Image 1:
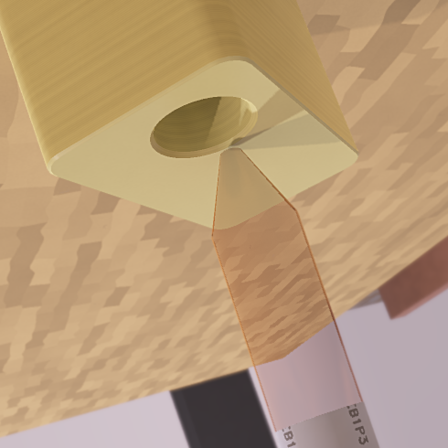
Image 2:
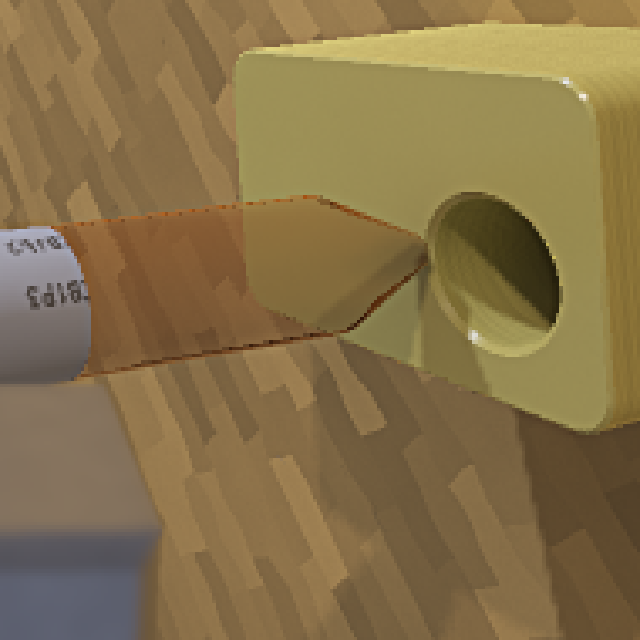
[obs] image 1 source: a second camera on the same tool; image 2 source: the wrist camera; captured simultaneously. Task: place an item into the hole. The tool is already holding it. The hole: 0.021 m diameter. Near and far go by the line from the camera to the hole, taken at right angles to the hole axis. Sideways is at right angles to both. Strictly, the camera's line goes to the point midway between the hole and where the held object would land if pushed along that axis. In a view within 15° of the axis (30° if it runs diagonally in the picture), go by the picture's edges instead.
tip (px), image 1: [231, 153]
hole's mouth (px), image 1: [205, 129]
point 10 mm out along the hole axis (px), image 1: [221, 171]
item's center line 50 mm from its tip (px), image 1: [301, 363]
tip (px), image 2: [416, 250]
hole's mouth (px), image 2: [488, 273]
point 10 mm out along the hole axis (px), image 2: [434, 284]
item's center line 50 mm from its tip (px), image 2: [131, 291]
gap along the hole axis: 2 mm
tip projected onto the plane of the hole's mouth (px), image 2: [424, 248]
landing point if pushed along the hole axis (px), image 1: [228, 146]
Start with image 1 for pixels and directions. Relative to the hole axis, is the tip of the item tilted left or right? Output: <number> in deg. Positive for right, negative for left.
2
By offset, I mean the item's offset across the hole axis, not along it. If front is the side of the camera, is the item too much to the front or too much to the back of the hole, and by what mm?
Too much to the back, 11 mm.
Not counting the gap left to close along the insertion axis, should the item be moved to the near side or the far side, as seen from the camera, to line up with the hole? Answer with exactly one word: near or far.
near
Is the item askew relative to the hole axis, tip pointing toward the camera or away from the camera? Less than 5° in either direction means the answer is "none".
none
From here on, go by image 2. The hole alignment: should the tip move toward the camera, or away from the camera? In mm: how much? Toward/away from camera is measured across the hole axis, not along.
toward, 10 mm
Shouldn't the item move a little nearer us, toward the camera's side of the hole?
Yes
